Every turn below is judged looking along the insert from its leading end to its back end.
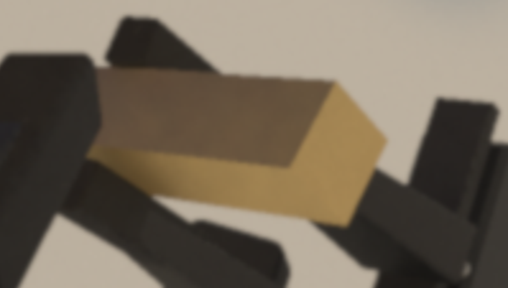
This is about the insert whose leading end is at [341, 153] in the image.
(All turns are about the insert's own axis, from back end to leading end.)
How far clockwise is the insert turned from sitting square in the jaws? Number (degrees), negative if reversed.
8.5

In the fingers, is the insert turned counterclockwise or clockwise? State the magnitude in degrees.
Clockwise, 8.5°
